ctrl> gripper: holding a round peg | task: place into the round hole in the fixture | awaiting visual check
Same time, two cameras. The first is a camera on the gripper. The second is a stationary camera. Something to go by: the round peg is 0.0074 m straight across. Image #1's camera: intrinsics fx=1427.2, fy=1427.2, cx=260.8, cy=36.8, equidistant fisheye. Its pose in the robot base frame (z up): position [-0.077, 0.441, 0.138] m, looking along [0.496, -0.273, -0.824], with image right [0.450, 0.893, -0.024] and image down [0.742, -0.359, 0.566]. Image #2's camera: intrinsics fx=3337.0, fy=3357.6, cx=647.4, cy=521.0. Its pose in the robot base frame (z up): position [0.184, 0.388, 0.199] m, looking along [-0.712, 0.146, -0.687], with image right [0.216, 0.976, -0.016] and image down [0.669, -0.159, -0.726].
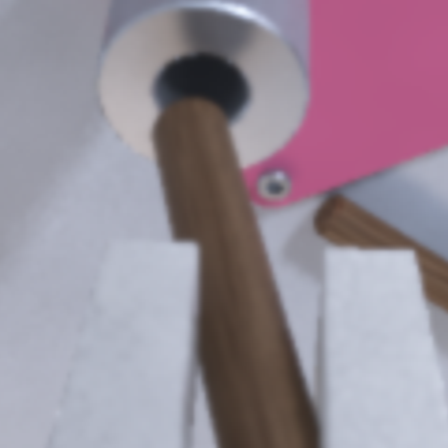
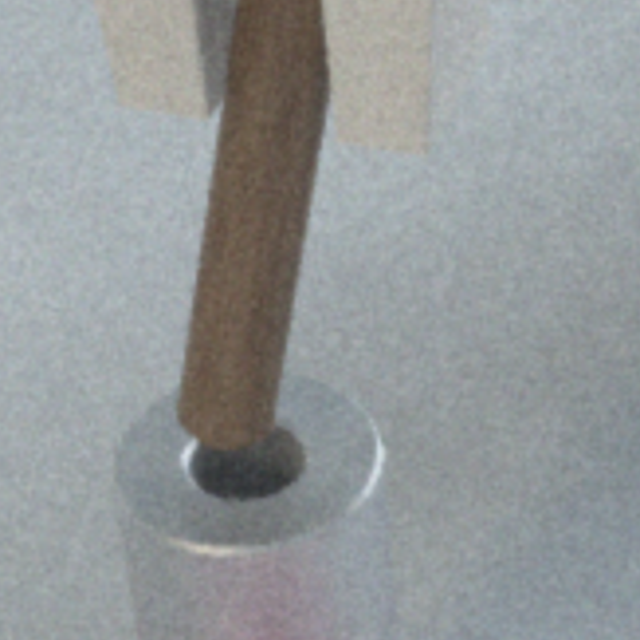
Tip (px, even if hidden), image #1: (189, 128)
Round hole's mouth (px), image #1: (201, 93)
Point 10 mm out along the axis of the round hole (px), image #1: (195, 159)
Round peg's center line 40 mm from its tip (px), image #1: (260, 405)
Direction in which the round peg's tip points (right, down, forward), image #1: [-0.17, -0.44, 0.88]
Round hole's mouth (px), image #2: (246, 456)
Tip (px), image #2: (223, 426)
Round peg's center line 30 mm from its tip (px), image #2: (277, 90)
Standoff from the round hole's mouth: 3.9 mm
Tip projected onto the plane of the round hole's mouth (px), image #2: (228, 465)
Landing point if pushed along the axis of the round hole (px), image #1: (191, 103)
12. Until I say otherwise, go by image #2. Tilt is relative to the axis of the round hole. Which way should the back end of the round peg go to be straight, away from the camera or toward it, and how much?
Toward the camera, 2 degrees.
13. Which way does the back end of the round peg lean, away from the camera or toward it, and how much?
Away from the camera, 2 degrees.
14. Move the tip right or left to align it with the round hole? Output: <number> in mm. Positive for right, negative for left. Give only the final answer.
1.4
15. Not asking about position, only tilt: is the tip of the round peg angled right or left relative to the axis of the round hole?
Left
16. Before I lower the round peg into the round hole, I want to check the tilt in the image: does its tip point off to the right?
No
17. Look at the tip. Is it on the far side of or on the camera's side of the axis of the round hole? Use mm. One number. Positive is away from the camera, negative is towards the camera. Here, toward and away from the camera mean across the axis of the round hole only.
-0.7
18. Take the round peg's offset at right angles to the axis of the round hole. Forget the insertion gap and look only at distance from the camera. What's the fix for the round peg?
Move it away from the camera.
